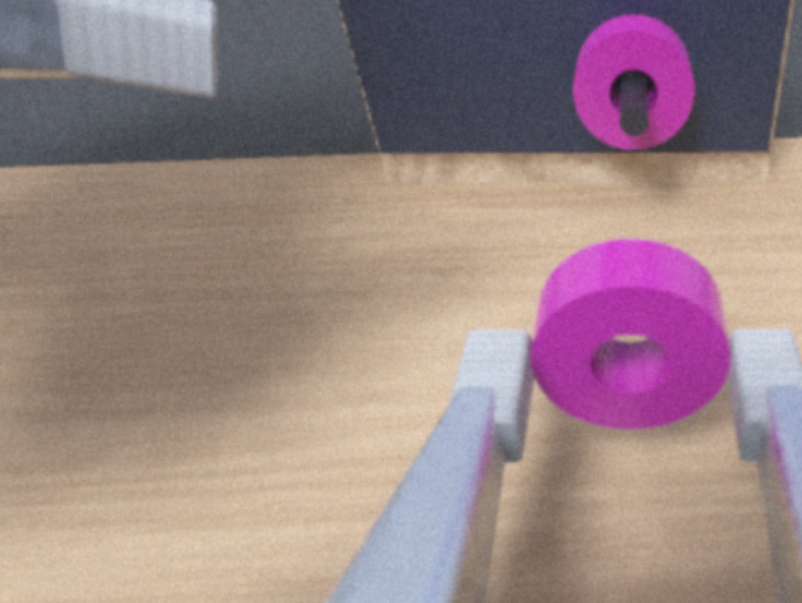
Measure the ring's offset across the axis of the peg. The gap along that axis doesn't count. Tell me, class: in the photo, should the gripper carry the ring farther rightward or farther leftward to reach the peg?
It should carry it farther rightward.
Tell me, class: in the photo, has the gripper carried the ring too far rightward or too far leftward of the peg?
It has carried it too far leftward.
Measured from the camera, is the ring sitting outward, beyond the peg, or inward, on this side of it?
Outward
